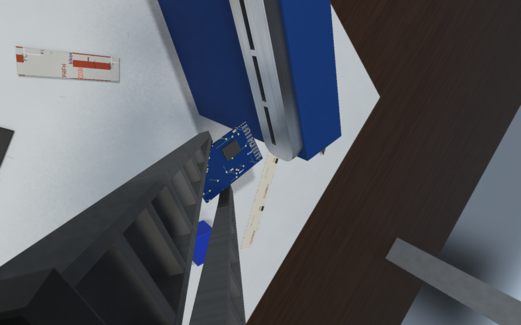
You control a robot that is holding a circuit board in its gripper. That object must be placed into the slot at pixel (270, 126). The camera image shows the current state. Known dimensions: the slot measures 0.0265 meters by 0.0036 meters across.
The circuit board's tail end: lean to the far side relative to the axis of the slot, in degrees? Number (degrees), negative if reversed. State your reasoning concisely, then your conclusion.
If it were straight, the circuit board would be seen about 63° from end-on
It's seen about 66° from end-on
Its tail end leans 66 - 63 = 3° to the far side, so its tip points to the near side
So: 3
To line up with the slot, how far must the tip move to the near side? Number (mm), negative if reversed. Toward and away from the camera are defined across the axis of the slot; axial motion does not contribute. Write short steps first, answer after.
Tip at x=254, y=140, slot at x=270, y=126
Gap along the axis ≈ 21.1 mm
Pushed straight in, it lands at x=282, y=122
Its miss has a component of 12.3 px to the near side
Scale that way ≈ 0.92 px/mm
Offset = 12.3 / 0.92 = 13.4 mm
So: -13.4
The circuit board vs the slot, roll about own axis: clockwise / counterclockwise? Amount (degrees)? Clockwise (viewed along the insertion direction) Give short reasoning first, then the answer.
Across its tip, its midline runs from x=245, y=120 to x=262, y=157
Matched to the slot, that would run from x=246, y=121 to x=260, y=157
So it's rolled about 6° counterclockwise
So: counterclockwise, 6°
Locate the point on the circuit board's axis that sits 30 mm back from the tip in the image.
x=210, y=173
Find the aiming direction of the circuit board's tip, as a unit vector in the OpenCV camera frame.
[0.72, -0.58, 0.37]
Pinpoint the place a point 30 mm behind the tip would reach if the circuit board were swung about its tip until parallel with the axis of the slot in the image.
x=208, y=168
